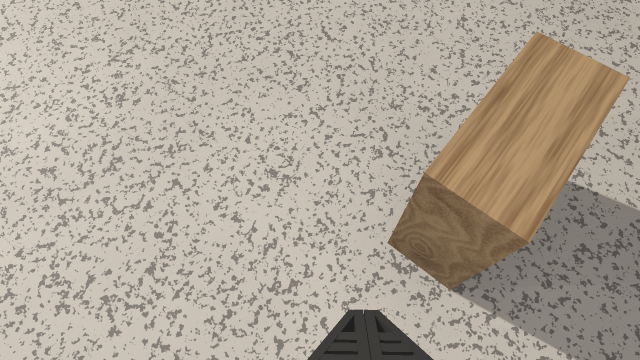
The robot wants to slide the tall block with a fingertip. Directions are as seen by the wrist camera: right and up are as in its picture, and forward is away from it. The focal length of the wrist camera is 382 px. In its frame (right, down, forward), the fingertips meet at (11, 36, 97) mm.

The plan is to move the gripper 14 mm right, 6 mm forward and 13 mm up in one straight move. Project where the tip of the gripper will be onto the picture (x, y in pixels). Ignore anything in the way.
(413, 262)

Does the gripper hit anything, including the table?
No

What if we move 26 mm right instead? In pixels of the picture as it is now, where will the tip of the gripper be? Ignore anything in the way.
(464, 320)

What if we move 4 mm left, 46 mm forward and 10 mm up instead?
(339, 249)
